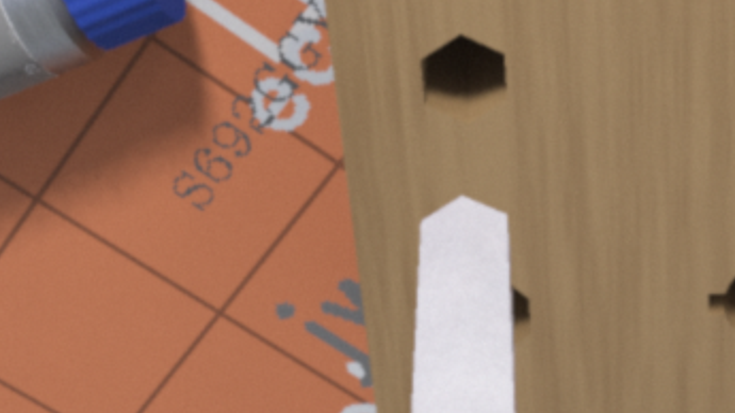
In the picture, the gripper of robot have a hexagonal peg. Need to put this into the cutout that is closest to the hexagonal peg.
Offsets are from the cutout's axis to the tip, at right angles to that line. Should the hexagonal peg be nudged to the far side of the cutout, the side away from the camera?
No
